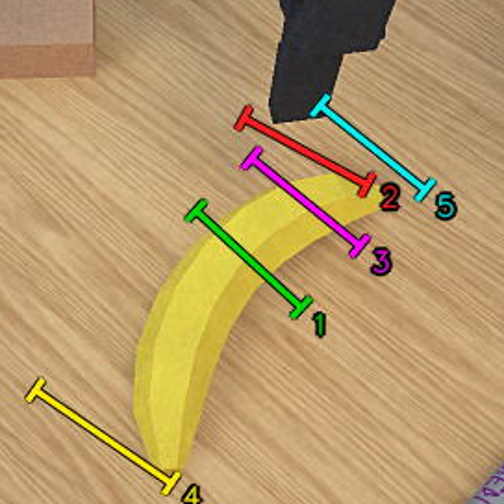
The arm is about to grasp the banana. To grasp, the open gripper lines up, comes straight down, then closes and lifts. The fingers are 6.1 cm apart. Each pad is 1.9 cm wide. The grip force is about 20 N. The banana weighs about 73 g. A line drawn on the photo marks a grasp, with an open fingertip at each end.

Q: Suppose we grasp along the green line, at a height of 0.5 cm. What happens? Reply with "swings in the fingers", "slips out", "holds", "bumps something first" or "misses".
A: holds
